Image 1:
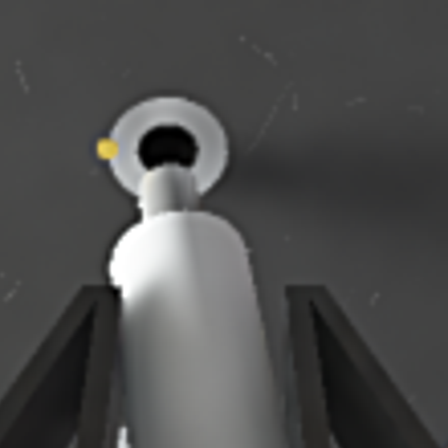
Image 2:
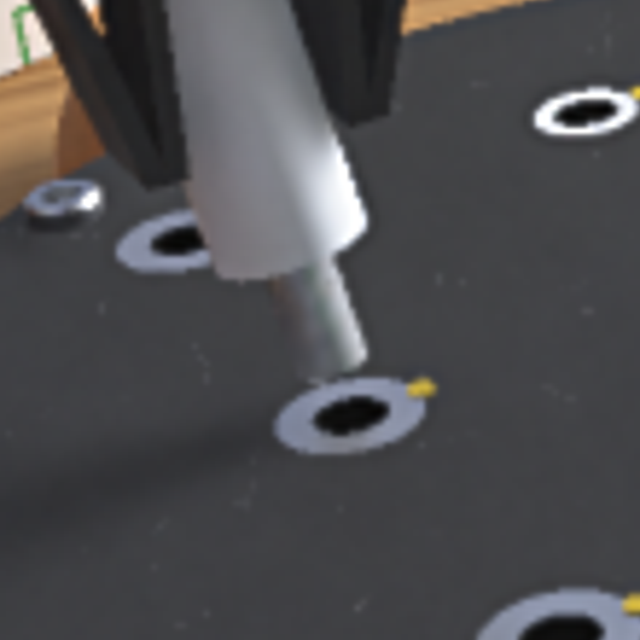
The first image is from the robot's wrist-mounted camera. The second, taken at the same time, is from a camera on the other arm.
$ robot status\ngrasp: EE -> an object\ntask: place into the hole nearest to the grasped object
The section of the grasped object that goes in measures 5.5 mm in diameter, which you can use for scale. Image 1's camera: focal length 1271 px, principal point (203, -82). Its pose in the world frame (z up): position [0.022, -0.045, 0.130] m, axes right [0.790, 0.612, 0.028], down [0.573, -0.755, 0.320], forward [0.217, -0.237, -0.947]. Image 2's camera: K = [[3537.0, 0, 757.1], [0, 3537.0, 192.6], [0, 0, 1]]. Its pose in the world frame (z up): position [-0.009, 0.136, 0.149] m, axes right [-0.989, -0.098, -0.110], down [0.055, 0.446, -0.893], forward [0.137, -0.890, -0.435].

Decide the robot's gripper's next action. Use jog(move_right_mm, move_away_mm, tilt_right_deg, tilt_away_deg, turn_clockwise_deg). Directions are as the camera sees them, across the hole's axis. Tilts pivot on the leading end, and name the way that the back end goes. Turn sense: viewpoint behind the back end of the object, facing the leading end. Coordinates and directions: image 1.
jog(0.0, -1.7, -6, -9, 0)
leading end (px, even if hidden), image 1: (167, 182)
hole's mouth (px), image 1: (168, 150)
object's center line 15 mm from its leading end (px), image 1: (184, 296)
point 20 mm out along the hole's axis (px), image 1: (168, 270)
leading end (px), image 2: (335, 373)
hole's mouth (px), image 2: (350, 416)
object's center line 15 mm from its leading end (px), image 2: (272, 197)
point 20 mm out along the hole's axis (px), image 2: (307, 181)
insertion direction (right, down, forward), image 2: [0.11, 0.89, 0.44]
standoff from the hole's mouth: 3.0 mm
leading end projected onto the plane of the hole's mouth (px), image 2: (341, 407)
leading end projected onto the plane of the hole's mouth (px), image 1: (167, 166)
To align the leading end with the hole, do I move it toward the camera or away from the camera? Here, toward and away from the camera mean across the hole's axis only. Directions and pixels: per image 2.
toward
